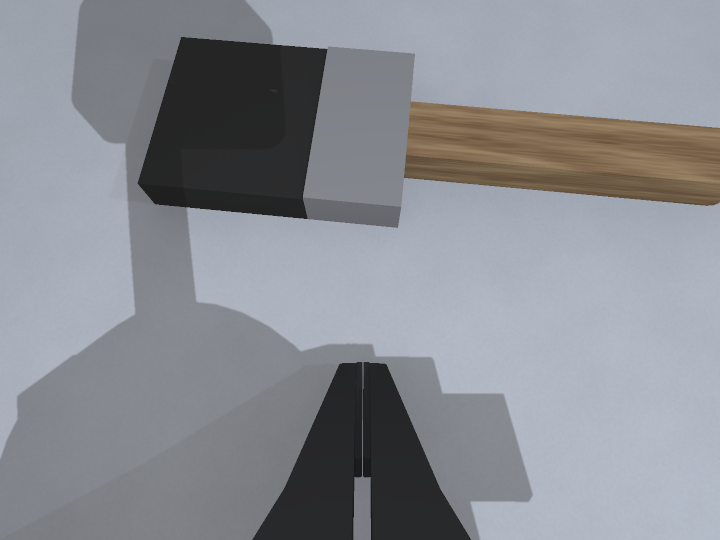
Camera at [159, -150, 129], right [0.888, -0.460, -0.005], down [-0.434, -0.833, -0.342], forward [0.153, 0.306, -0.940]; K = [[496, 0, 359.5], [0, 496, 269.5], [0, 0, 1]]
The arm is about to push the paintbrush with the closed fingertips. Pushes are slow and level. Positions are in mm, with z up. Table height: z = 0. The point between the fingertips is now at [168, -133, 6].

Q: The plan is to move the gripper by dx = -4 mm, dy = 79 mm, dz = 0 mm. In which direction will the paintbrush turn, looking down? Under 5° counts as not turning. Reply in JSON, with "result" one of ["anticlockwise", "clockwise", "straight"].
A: {"result": "clockwise"}

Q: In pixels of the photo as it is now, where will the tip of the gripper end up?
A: [227, 136]

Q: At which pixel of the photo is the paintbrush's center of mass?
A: [388, 138]

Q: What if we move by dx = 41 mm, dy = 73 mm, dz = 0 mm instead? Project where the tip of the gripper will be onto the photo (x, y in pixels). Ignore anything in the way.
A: [371, 92]

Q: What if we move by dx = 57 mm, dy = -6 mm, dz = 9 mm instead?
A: [583, 279]

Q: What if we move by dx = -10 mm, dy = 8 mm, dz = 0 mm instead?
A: [310, 361]
